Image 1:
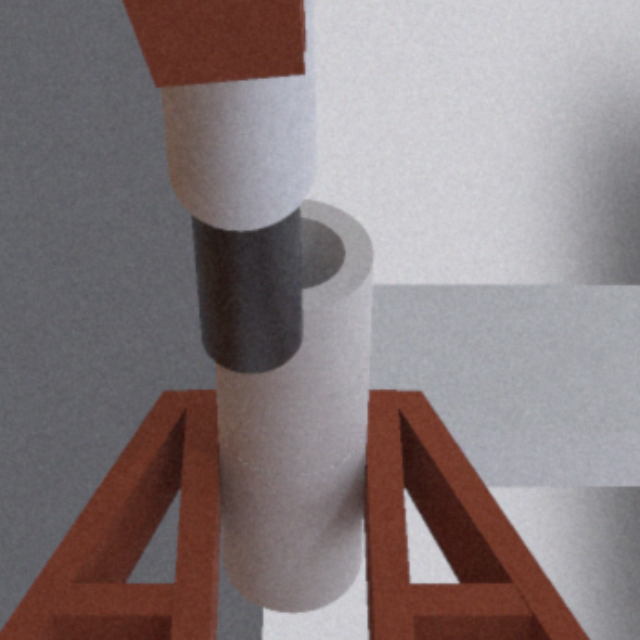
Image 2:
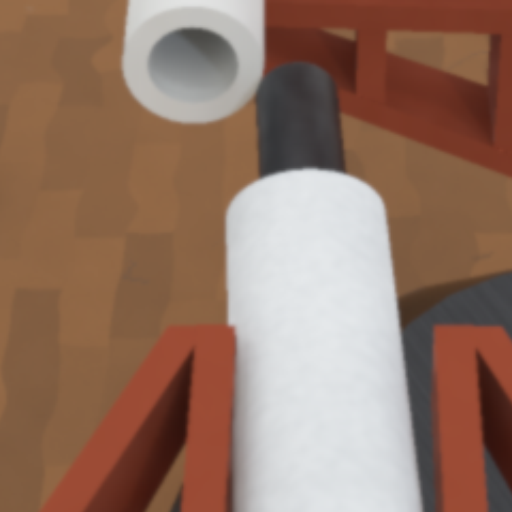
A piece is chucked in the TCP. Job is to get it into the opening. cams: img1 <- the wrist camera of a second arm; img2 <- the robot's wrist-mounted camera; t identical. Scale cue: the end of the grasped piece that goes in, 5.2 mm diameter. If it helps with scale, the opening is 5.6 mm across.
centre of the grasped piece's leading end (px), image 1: (252, 336)
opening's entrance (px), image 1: (292, 252)
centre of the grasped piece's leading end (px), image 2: (296, 94)

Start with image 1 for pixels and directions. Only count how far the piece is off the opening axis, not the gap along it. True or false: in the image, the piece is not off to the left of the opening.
False

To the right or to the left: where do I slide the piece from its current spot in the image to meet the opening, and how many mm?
To the right, 2.1 mm
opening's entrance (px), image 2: (193, 65)
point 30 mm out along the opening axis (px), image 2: (174, 403)
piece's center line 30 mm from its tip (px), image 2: (322, 446)

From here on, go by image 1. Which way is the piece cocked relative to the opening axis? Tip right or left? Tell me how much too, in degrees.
right, 1°
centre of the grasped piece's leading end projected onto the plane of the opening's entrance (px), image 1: (252, 340)

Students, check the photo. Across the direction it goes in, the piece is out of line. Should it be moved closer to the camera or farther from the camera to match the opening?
Farther

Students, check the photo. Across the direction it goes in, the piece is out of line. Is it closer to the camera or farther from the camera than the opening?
Closer

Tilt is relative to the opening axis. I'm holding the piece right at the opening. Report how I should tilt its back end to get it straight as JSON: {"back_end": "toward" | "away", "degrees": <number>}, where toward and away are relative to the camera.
{"back_end": "away", "degrees": 2}
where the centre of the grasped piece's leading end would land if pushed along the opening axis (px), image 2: (296, 92)
